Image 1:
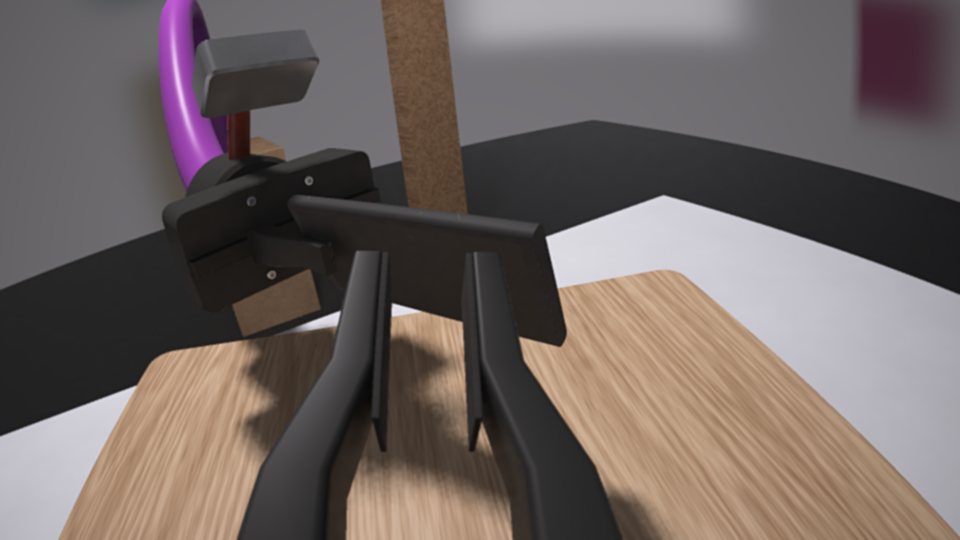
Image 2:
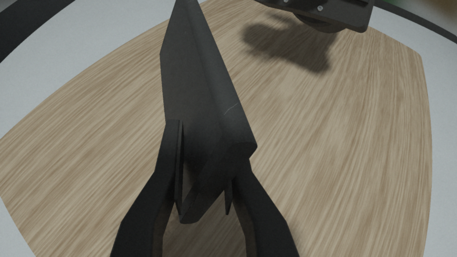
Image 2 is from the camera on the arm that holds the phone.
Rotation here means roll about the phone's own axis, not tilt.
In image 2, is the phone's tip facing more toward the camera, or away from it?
Away
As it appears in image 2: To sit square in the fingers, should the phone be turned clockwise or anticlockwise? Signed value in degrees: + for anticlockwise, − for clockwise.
18
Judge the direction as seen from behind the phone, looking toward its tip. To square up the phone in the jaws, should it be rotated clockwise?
No
